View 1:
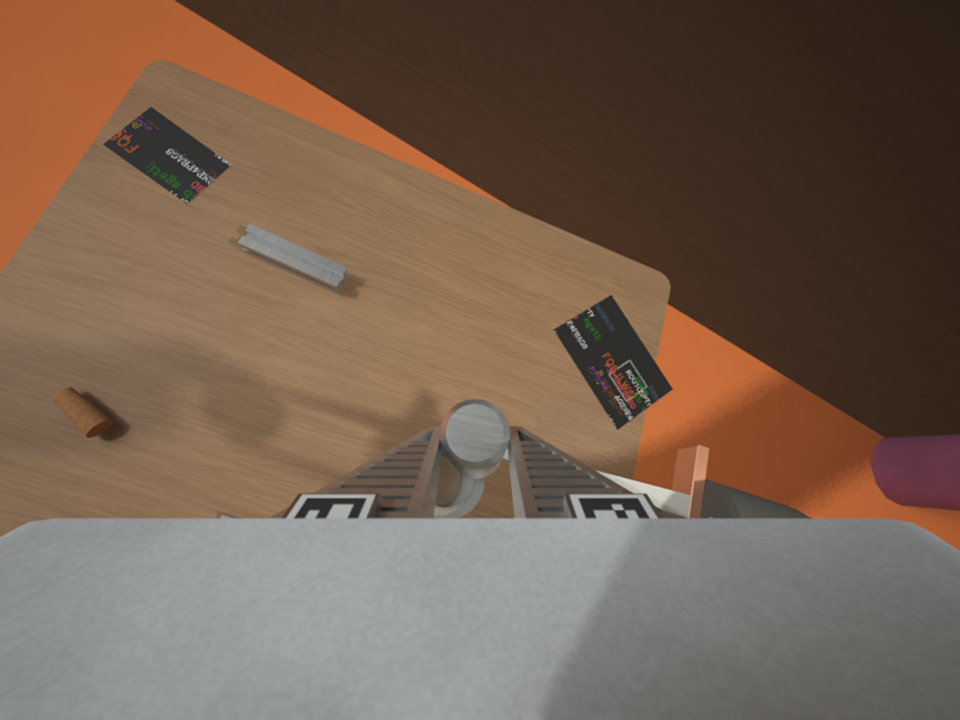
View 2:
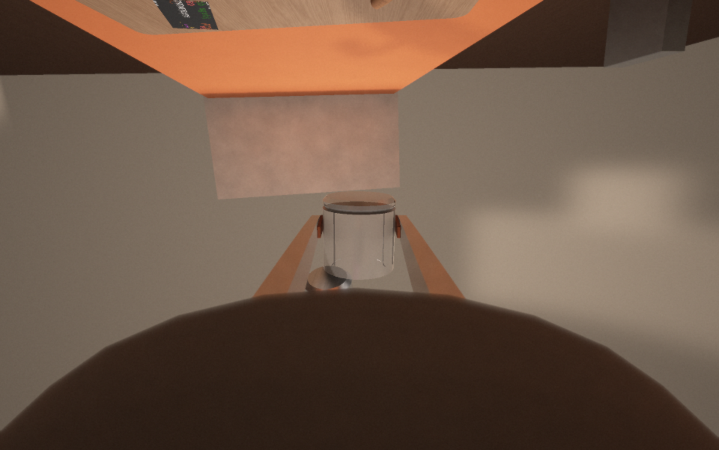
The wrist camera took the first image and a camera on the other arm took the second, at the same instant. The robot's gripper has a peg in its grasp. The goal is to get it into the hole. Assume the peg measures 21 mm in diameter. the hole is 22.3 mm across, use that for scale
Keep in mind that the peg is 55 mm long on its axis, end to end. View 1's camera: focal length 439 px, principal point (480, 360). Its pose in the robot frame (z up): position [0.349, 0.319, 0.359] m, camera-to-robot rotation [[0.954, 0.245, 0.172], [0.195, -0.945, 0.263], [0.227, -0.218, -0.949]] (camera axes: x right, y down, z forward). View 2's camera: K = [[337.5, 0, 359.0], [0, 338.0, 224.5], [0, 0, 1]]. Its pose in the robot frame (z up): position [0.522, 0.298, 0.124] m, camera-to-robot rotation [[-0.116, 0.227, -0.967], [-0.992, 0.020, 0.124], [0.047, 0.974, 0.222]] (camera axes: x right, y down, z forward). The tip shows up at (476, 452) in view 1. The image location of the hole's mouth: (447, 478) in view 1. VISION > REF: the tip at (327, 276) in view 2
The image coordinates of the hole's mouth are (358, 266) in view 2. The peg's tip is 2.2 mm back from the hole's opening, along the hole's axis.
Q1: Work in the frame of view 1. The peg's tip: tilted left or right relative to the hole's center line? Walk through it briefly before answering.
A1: Tip at (476, 452)
50 mm back along its center line: (475, 435)
If it were straight, that would be at (513, 440)
The difference has a component of 37.0 px left
At about 3.15 px/mm, that's 37.0 / 3.15 = 11.7 mm
Its rear end leans asin(11.7 / 50) = 14° that way, so its tip points right
So: Right
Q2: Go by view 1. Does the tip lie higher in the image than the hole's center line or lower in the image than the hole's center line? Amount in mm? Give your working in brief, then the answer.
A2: Tip at (476, 452), hole at (447, 478)
Gap along the axis ≈ 2.2 mm
Pushed straight in, it lands at (475, 453)
Its miss has a component of 25.8 px up in the image
Scale that way ≈ 2.49 px/mm
Offset = 25.8 / 2.49 = 10.4 mm
So: Higher, 10.4 mm
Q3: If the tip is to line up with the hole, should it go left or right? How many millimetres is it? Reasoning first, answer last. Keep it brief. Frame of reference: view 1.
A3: Tip at (476, 452), hole at (447, 478)
Gap along the axis ≈ 2.2 mm
Pushed straight in, it lands at (475, 453)
Its miss has a component of 27.5 px right
Scale that way ≈ 2.38 px/mm
Offset = 27.5 / 2.38 = 11.6 mm
So: Left, 11.6 mm
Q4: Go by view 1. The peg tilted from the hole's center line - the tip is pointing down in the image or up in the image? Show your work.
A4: Tip at (476, 452)
50 mm back along its center line: (475, 435)
If it were straight, that would be at (513, 440)
The difference has a component of 4.5 px up in the image
At about 3.29 px/mm, that's 4.5 / 3.29 = 1.4 mm
Its rear end leans asin(1.4 / 50) = 2° that way, so its tip points down in the image
So: Down
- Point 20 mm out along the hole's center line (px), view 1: (456, 477)
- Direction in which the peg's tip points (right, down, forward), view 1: [0.00, 0.31, 0.95]
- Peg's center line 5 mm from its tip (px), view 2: (328, 286)
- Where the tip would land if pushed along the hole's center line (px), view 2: (327, 272)
